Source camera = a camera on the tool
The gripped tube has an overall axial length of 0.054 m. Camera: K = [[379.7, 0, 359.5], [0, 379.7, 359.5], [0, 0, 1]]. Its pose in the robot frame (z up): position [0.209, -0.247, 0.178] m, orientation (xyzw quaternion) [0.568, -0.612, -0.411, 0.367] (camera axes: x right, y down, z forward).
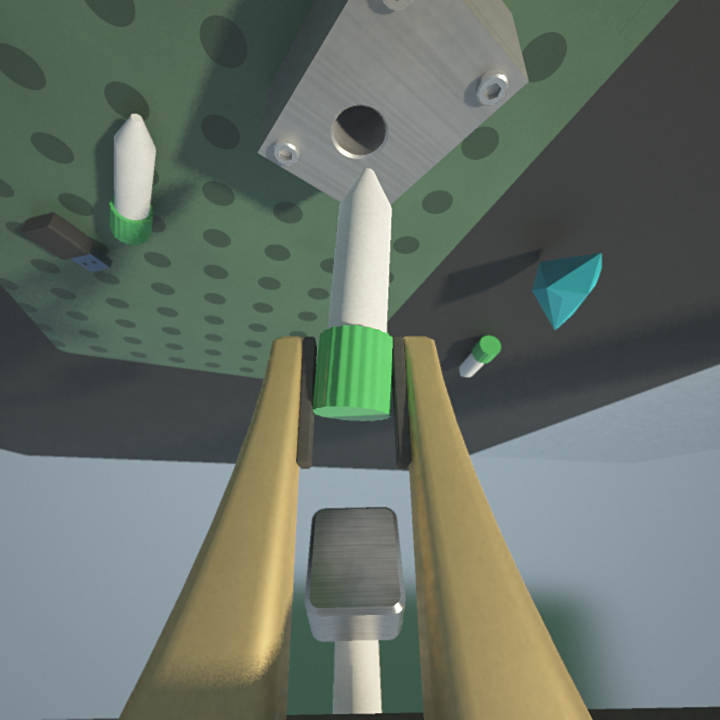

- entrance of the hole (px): [359, 133]
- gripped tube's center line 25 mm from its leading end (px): [361, 270]
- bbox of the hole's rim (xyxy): [333, 107, 385, 157]
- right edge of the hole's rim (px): [385, 134]
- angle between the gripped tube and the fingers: 9 degrees
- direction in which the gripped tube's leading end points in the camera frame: [0.06, -0.95, 0.31]
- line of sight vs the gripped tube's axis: 46 degrees
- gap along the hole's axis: 16 mm
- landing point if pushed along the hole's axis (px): [368, 124]
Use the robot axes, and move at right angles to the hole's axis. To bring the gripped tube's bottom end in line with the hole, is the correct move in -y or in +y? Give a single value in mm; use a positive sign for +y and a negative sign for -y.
+2
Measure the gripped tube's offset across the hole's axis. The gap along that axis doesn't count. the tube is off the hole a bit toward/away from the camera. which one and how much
toward, 3 mm
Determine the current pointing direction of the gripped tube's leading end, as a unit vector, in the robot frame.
[0.08, -0.05, -1.00]
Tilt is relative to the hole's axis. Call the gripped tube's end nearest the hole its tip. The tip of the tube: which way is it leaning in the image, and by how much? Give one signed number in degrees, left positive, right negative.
-2°
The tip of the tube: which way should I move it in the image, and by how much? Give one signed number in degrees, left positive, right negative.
2°
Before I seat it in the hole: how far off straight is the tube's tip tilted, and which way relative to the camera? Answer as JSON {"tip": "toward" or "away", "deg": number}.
{"tip": "toward", "deg": 5}
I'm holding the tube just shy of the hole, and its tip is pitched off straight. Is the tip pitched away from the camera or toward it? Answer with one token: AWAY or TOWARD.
TOWARD
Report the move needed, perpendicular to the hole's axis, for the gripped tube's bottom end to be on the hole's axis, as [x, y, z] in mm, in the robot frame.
[-2.3, 2.4, 0.0]
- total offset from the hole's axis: 3 mm
